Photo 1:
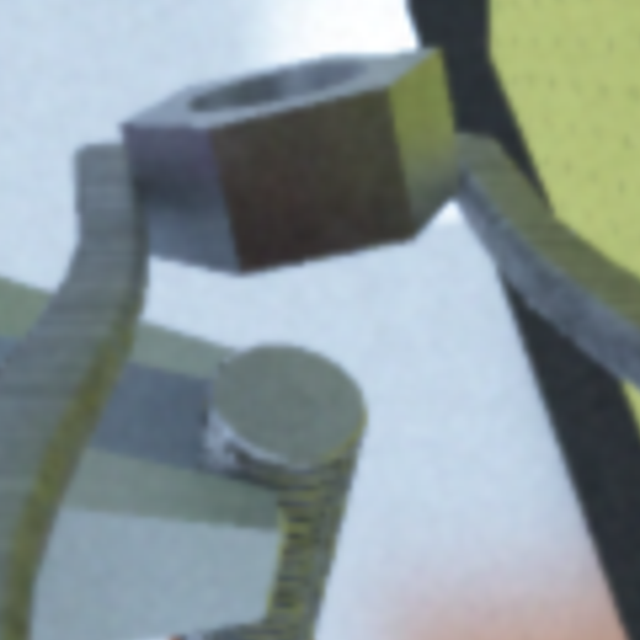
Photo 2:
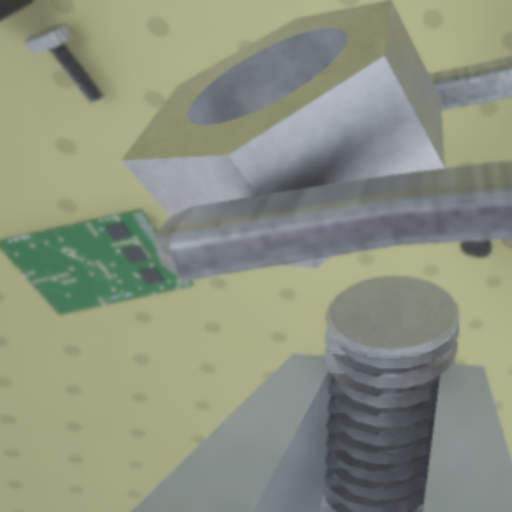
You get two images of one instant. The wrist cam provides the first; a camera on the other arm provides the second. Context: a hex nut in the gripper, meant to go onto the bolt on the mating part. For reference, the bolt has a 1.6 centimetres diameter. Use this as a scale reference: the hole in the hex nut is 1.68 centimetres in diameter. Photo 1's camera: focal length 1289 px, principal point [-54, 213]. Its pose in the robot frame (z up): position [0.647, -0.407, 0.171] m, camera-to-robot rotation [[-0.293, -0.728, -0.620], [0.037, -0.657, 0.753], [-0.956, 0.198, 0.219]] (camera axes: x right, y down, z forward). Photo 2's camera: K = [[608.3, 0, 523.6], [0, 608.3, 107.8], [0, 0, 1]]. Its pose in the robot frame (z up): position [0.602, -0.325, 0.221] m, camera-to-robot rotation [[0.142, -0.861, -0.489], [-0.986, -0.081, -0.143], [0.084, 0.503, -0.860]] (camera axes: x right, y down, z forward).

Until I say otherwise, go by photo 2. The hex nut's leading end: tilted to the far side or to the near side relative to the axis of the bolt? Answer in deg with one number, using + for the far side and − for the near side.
11.6

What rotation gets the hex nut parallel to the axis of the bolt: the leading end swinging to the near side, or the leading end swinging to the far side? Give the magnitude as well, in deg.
11.6 deg to the near side

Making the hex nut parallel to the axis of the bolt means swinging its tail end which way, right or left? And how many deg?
29.1 deg right

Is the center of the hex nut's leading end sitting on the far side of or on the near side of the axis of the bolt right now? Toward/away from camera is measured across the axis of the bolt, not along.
Far side

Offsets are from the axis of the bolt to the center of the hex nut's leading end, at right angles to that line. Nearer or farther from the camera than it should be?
farther
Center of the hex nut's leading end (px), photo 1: [304, 225]
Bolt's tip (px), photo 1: [286, 398]
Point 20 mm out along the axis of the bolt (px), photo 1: [314, 248]
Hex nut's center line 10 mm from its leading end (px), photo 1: [283, 123]
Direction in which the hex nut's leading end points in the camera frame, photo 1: [0.25, 0.95, 0.20]
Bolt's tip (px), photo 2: [394, 308]
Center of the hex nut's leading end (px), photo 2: [336, 173]
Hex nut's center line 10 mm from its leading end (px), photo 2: [288, 101]
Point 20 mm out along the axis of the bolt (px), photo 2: [405, 149]
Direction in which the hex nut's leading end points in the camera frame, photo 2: [0.33, 0.79, 0.51]
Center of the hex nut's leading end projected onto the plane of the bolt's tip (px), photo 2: [331, 302]
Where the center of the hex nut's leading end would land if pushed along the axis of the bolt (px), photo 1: [283, 343]

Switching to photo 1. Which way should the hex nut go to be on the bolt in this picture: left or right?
right

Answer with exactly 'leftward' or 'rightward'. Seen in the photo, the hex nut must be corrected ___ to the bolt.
rightward
